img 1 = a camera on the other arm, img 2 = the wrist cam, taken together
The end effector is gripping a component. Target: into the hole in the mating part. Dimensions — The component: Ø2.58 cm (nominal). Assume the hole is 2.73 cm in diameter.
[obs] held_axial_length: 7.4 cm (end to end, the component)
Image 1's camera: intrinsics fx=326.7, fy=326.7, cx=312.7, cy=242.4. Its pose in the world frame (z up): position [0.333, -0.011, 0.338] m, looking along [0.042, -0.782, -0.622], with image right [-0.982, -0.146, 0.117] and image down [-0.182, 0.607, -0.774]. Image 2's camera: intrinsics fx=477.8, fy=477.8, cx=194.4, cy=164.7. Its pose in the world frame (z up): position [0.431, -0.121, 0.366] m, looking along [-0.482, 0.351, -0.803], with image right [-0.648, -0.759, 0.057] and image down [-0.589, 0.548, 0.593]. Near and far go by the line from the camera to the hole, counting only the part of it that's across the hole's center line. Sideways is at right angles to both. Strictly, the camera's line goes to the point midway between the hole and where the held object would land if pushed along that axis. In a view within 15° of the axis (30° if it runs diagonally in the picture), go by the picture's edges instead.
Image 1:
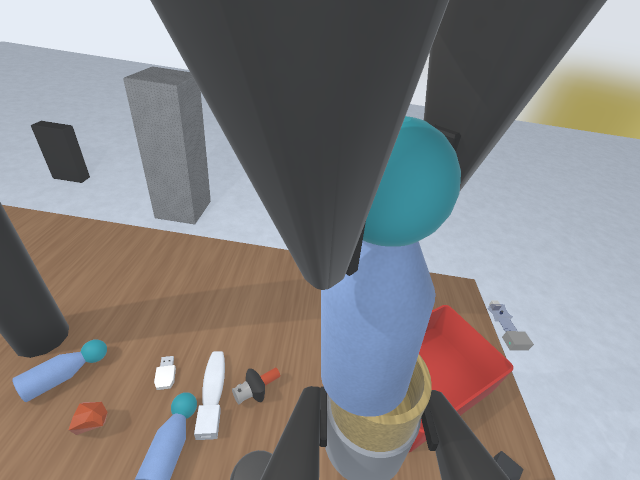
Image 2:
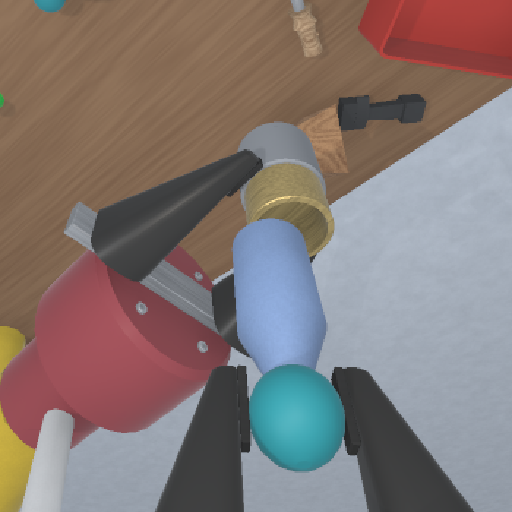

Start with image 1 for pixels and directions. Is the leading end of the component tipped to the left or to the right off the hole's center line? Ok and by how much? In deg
Right, 2°
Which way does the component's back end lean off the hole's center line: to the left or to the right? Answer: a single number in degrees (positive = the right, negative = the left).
-2
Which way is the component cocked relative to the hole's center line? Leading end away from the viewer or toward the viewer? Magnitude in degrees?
Toward, 1°
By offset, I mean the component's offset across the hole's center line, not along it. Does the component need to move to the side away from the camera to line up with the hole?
Yes
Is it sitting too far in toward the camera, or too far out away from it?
Too far in toward the camera
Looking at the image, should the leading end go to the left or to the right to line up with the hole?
Right
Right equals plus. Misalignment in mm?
-5.2 mm
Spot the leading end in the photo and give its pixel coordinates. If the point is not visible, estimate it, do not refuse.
[363, 373]
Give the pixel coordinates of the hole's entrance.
[381, 372]
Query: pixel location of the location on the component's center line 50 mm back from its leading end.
[383, 238]
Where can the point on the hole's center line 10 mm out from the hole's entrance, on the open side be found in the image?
[386, 356]
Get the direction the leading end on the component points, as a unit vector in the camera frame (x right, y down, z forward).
[0.01, 0.79, 0.61]
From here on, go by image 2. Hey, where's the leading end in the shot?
[268, 247]
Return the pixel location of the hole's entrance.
[290, 231]
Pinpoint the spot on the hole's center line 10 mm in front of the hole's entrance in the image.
[294, 249]
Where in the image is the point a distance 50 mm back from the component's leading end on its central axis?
[288, 370]
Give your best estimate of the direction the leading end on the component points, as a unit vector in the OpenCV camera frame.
[0.03, -0.51, 0.86]
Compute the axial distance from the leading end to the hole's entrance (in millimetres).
9.9 mm
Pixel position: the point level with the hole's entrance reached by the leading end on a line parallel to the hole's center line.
[265, 228]
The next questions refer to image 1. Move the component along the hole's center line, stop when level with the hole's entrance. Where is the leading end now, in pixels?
[360, 389]
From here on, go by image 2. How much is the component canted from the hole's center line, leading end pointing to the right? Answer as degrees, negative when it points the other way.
-1
